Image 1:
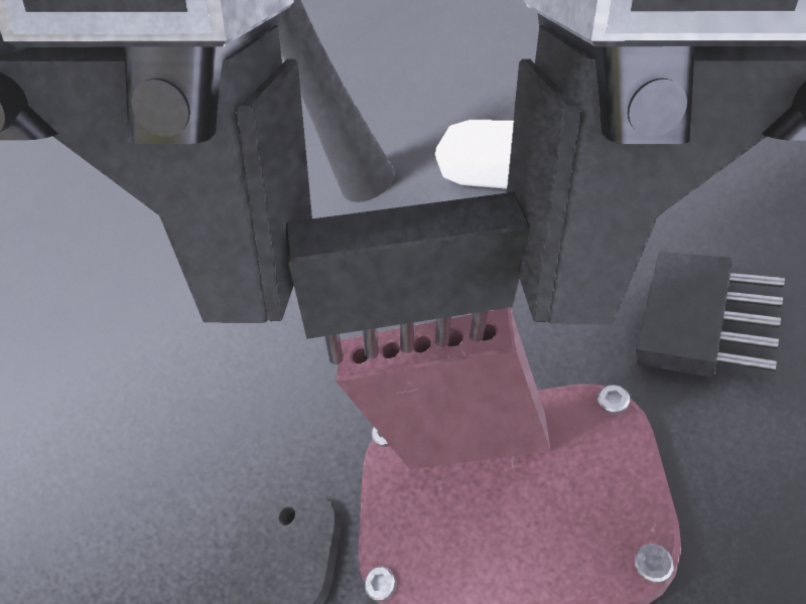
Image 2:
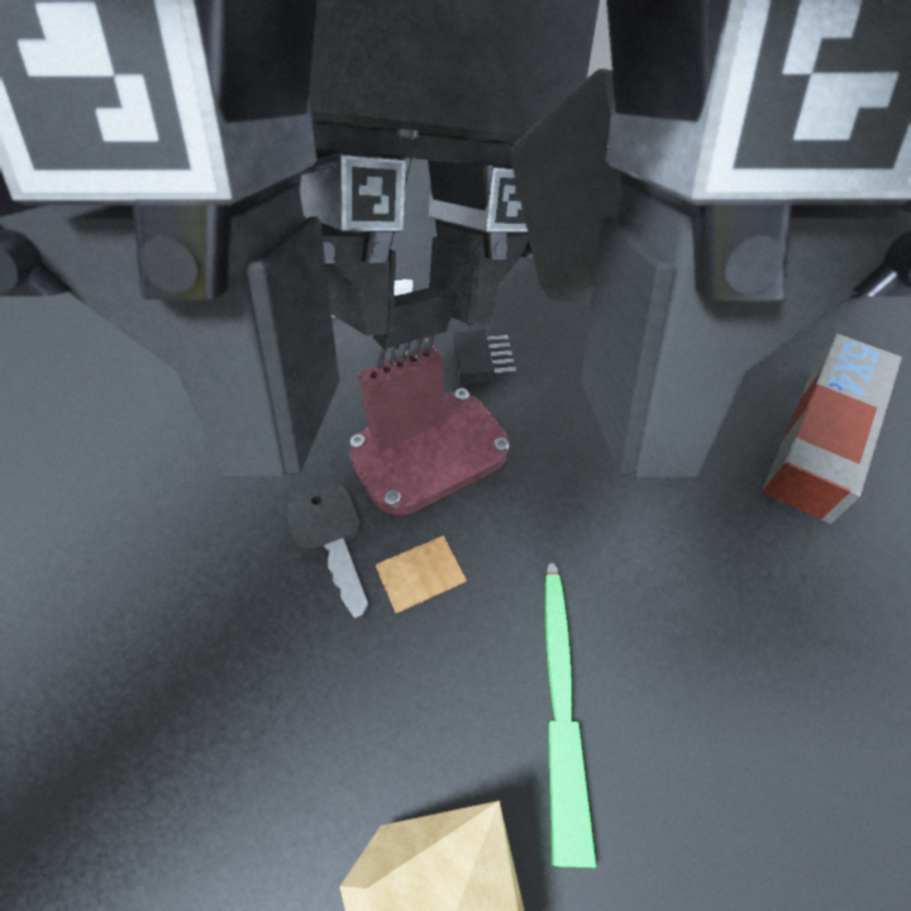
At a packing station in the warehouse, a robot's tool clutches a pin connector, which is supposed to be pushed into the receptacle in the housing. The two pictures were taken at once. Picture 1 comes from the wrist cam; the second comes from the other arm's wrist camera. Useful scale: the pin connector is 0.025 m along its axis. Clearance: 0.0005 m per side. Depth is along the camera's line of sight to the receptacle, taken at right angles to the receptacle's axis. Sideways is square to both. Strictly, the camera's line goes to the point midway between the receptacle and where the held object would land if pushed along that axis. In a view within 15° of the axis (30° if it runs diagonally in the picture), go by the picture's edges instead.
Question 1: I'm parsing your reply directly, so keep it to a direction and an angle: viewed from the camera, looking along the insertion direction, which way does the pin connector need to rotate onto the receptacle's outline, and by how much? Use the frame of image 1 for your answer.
clockwise 11°
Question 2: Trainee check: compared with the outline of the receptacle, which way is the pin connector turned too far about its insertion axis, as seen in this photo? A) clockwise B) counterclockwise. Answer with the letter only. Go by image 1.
B
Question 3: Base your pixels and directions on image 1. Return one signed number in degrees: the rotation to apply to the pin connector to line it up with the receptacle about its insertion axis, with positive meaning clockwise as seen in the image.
11
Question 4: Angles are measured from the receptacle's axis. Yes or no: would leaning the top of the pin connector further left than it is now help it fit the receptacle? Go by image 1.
yes
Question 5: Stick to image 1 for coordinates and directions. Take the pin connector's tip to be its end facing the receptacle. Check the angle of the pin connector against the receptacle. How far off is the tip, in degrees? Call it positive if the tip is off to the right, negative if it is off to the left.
-17°
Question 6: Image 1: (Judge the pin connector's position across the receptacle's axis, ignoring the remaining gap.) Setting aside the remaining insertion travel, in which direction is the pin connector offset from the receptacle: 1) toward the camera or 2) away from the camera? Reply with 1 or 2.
1
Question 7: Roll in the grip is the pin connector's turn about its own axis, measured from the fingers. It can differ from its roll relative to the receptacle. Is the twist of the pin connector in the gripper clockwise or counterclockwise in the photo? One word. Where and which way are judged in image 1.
counterclockwise
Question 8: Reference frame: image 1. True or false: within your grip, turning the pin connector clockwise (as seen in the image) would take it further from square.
False
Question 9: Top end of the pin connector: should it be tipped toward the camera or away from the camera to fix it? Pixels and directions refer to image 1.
away
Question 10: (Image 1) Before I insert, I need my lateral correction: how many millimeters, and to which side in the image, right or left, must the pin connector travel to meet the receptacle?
2.1 mm, right
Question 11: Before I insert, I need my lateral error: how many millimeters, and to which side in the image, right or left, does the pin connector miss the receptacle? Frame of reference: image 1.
2.1 mm, left
